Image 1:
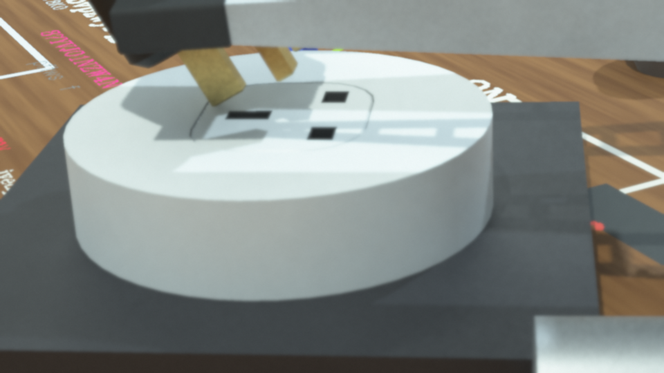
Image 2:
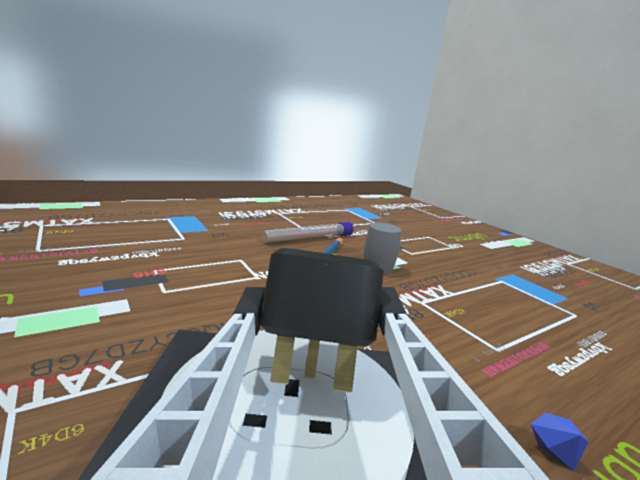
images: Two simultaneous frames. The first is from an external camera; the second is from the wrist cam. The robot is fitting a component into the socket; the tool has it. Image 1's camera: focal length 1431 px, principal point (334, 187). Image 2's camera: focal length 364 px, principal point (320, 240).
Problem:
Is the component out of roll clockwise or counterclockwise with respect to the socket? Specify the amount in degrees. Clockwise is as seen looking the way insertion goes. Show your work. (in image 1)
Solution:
Across its tip, its midline runs from (215, 105) to (304, 54)
Matched to the socket, that would run from (215, 105) to (304, 54)
So it's rolled about 0°
Final answer: 0°
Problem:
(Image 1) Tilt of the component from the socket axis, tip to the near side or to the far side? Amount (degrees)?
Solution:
8° to the near side
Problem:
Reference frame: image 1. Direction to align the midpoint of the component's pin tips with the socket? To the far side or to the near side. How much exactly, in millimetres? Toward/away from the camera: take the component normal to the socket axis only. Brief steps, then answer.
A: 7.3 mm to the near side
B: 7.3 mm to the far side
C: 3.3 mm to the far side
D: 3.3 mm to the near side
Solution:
Image 1: tip at (259, 80), socket at (283, 114)
Image 2: tip at (309, 380), socket at (290, 402)
Let g be the gap along the axis, d the offset away from image 1's camera, and s the offset to the right in image 1
s ≈ -4.6 mm
In image 1 it looks 7.6 mm out along the axis: 0.94 g + 0.34 d = 7.6
In image 2 it looks 6.3 mm across the axis (right is positive): 0.98 d + 0.19 s = 6.3
Solving: g = 5.4 mm, d = 7.3 mm
Final answer: A
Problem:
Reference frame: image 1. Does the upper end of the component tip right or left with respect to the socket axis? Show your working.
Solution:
Tip at (259, 80)
10 mm back along its center line: (234, 40)
If it were straight, that would be at (256, 35)
The difference has a component of 22.4 px left
At about 4.76 px/mm, that's 22.4 / 4.76 = 4.7 mm
Its upper end leans asin(4.7 / 10) = 28° that way, so its tip points right
Final answer: Left
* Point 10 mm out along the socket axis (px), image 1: (280, 69)
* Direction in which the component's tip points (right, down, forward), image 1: [0.52, 0.82, 0.25]
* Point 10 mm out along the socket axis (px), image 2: (292, 380)
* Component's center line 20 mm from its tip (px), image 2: (317, 325)
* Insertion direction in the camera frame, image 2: [-0.12, 0.94, 0.33]
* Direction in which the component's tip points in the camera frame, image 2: [-0.14, 0.98, -0.17]
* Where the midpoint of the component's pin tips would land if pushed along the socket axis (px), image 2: (308, 392)
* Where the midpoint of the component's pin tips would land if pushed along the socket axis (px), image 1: (261, 104)
